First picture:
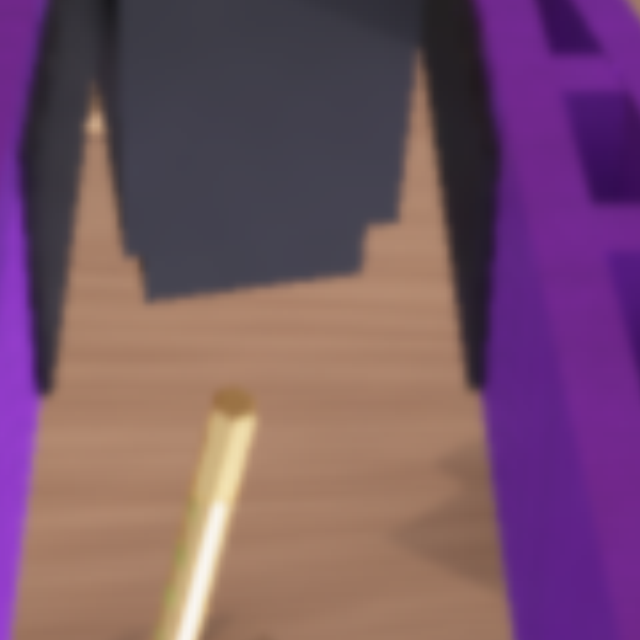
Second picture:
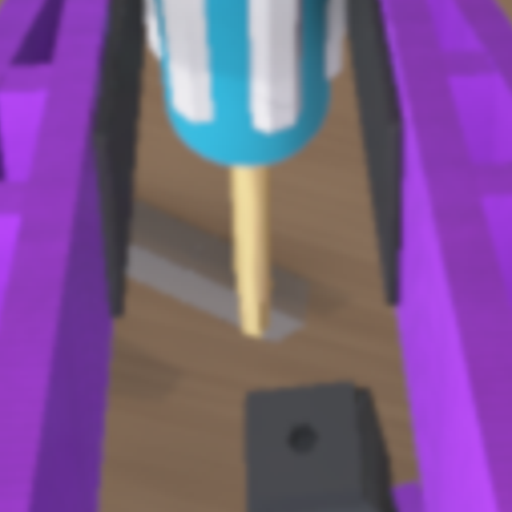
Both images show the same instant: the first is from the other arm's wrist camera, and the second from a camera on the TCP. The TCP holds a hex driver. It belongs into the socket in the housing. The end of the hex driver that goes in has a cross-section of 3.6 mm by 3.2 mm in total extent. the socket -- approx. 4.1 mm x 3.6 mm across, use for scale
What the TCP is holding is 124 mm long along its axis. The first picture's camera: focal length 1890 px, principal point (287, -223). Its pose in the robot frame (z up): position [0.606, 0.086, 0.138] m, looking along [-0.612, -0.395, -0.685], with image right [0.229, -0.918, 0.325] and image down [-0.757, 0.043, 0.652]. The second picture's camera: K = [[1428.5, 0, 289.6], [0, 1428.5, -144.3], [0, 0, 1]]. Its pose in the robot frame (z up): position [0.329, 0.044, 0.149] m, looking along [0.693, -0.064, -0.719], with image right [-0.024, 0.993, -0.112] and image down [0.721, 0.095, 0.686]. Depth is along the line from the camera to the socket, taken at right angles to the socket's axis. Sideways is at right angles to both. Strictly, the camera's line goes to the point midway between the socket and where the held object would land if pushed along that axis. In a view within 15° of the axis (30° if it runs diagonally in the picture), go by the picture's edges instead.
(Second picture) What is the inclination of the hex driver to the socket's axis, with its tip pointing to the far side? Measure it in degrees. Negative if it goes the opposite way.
6
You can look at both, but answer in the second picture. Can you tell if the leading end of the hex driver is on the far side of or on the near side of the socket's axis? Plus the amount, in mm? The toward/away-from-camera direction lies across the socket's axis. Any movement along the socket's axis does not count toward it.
far side, 3.8 mm
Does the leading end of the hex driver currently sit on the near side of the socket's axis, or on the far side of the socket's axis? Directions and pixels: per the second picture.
far side
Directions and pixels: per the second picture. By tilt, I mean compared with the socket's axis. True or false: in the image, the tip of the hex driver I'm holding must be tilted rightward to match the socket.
True
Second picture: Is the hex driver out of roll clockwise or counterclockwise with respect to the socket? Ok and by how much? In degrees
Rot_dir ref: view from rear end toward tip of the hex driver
Unclear from this view: somewhere between 37° clockwise and 8° clockwise. I'd look again from closer, or from another side.
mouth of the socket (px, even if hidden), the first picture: (236, 206)
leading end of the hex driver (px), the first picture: (235, 402)
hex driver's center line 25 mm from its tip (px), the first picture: (185, 598)
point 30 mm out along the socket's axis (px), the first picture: (226, 467)
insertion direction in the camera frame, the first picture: [0.04, -0.80, -0.60]
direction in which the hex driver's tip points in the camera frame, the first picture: [0.18, -0.83, -0.52]
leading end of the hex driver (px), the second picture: (255, 322)
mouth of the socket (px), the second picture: (302, 438)
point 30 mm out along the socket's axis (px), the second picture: (263, 341)
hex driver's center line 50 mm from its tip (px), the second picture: (248, 105)
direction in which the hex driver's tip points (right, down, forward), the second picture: [-0.01, 0.63, 0.78]
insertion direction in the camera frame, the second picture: [0.15, 0.66, 0.74]
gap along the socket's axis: 27.2 mm
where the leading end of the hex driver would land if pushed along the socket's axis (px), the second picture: (291, 410)
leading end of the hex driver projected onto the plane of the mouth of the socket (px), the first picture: (245, 163)
